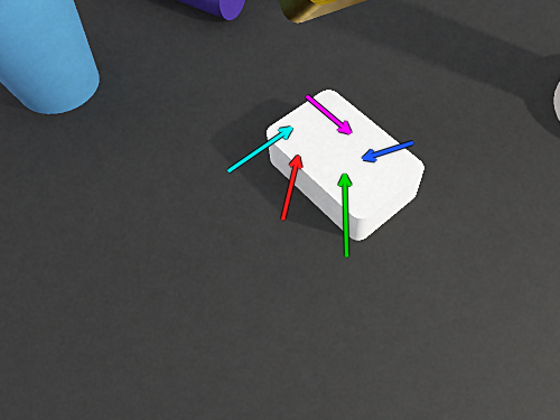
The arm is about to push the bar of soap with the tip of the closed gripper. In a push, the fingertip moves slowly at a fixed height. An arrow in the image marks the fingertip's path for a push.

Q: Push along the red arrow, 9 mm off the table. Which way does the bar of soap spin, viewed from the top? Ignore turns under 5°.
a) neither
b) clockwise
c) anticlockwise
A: b
